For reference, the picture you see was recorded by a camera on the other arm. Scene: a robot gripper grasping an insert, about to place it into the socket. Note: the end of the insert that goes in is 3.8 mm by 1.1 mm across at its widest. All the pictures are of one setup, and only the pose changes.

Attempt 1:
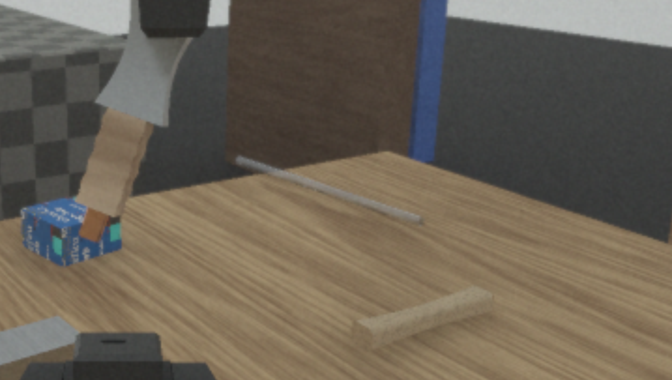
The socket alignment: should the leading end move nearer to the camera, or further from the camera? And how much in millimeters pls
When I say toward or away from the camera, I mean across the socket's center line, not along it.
0.9 mm further

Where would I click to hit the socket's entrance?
(113, 341)

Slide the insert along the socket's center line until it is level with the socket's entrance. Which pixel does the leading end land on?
(89, 343)

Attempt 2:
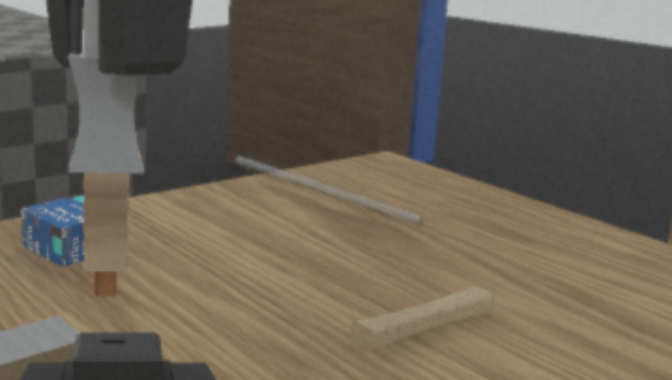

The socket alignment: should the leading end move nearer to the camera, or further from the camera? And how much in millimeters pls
2.9 mm further

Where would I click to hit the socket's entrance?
(113, 341)

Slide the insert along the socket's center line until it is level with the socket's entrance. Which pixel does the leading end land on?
(105, 347)

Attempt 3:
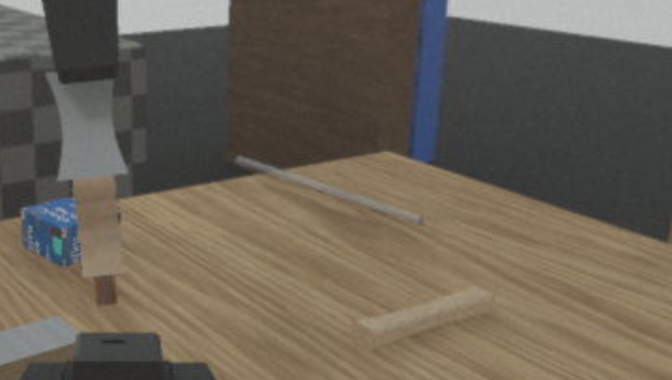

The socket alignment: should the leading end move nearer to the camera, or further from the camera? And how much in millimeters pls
0.1 mm nearer

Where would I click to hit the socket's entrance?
(113, 341)

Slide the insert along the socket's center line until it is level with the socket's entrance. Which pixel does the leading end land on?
(107, 341)

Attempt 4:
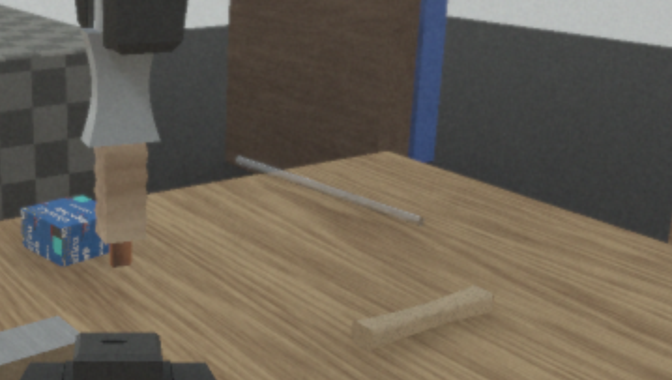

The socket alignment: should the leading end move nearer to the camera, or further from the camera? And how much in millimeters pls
0.2 mm nearer

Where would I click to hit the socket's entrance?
(113, 341)

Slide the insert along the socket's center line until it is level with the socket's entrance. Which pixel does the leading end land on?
(120, 340)

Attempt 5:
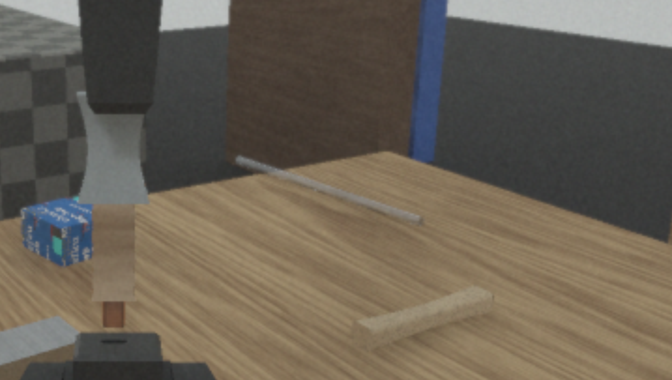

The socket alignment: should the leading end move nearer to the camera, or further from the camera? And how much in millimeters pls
0.0 mm

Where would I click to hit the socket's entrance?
(113, 341)

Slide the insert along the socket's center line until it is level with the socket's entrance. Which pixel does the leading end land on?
(113, 341)
